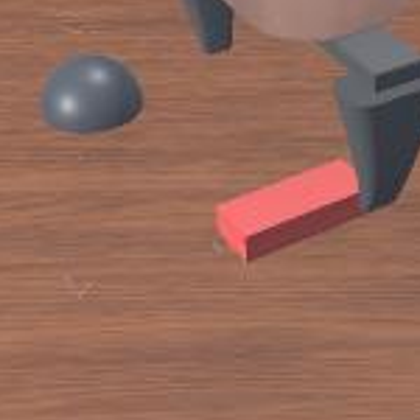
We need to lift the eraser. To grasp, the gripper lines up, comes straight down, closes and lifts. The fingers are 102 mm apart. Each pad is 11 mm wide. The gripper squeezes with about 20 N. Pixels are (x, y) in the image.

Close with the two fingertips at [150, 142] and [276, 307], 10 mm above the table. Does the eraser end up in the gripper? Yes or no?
No
